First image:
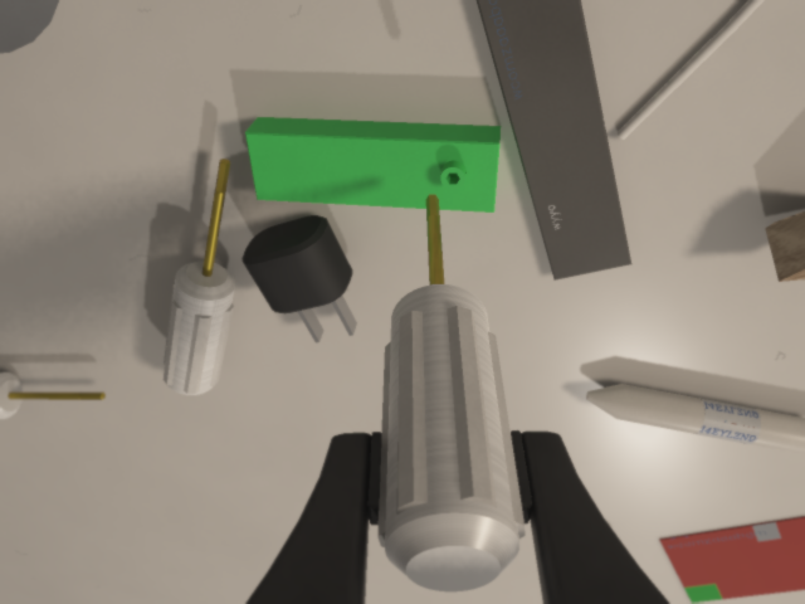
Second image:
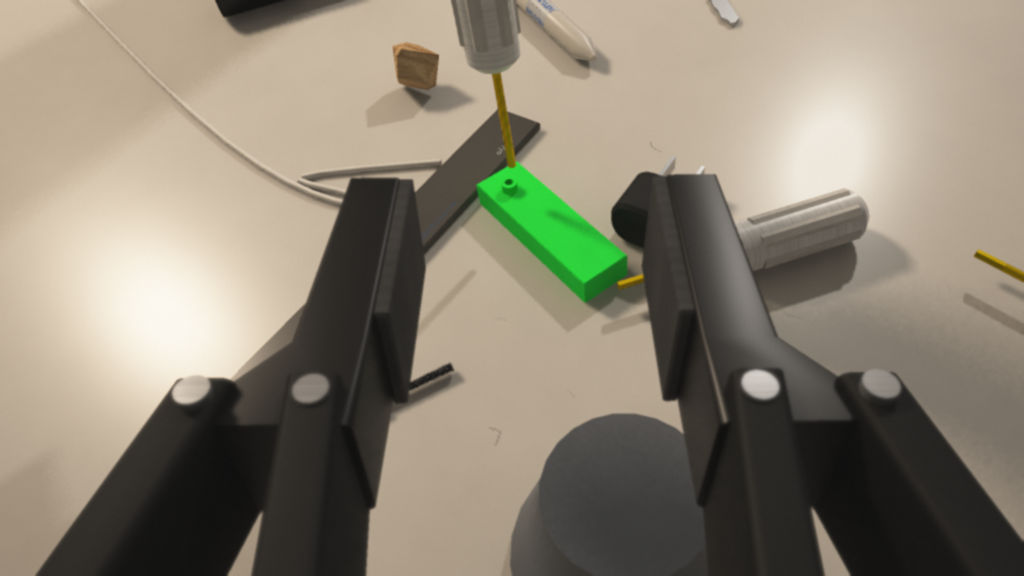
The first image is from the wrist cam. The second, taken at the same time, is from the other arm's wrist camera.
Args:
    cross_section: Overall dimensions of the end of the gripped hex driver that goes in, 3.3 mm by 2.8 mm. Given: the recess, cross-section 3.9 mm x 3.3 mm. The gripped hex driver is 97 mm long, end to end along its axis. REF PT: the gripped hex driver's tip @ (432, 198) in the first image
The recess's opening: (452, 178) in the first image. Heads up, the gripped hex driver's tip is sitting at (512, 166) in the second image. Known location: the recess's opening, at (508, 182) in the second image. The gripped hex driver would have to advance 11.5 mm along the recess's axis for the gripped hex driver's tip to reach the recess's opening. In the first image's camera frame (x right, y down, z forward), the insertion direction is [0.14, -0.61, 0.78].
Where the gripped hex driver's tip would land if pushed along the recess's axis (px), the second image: (515, 187)
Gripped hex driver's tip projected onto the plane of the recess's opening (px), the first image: (436, 177)

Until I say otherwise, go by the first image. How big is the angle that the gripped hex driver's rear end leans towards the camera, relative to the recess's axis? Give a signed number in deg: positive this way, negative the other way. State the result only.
-2

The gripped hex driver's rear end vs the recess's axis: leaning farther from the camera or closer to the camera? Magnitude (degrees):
Farther, 2°
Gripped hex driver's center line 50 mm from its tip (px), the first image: (439, 336)

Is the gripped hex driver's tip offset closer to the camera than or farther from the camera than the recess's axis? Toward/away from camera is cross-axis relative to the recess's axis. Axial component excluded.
Farther
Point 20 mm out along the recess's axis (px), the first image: (446, 216)
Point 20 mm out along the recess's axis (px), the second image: (503, 144)

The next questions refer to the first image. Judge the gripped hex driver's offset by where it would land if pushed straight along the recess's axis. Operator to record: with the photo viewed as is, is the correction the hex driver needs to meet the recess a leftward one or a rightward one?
Rightward

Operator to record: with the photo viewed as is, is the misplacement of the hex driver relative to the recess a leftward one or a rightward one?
Leftward

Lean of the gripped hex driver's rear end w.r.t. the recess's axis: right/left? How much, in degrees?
Right, 8°
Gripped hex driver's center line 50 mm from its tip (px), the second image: (491, 45)
